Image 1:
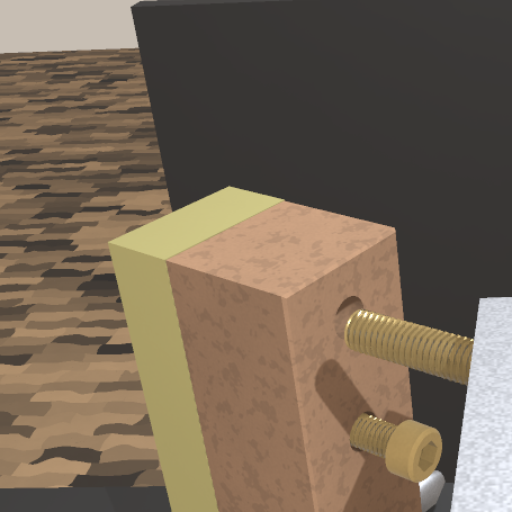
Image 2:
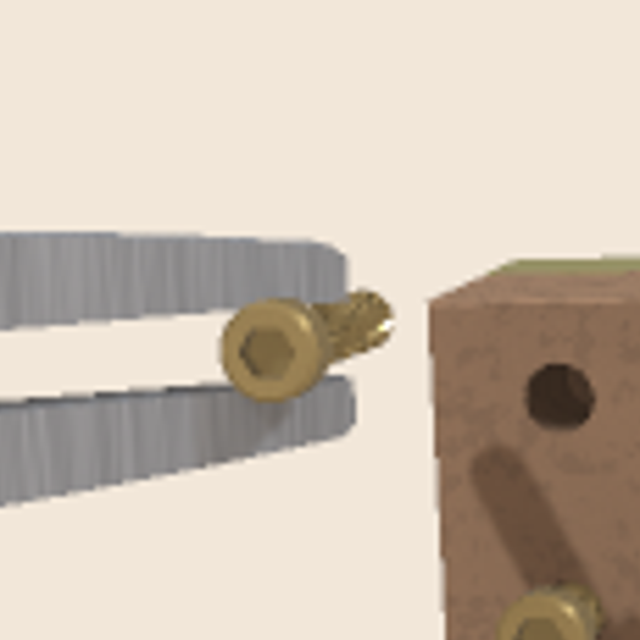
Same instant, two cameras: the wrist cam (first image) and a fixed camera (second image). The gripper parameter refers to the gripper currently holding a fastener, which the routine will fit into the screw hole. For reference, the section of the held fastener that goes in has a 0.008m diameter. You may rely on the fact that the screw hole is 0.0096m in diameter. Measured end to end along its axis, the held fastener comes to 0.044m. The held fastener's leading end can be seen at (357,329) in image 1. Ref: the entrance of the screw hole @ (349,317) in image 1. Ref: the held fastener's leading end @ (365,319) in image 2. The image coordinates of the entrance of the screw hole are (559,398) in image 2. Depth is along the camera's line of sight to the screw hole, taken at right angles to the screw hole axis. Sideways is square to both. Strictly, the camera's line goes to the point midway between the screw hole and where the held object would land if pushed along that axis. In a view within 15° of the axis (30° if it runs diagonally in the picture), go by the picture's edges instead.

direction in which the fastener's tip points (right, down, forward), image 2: [0.18, -0.17, 0.97]
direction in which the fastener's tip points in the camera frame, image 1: [-0.83, -0.19, 0.52]
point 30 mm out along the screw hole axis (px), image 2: (507,429)
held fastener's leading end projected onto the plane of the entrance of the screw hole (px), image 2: (406,301)
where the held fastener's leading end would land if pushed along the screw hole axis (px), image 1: (274,302)
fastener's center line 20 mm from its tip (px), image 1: (446,355)
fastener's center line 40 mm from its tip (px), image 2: (277,349)
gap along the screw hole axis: 20.9 mm
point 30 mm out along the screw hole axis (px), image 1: (464,353)
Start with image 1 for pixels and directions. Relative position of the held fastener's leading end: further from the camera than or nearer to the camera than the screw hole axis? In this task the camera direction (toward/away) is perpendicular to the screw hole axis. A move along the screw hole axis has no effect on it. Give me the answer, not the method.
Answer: nearer
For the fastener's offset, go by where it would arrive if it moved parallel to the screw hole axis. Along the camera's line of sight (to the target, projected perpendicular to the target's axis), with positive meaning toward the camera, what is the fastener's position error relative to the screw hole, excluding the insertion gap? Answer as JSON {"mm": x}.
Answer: {"mm": 24.3}
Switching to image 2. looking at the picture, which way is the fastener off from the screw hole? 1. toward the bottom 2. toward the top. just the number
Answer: 2
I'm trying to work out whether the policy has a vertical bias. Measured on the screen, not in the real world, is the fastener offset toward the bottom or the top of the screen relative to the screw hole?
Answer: Top
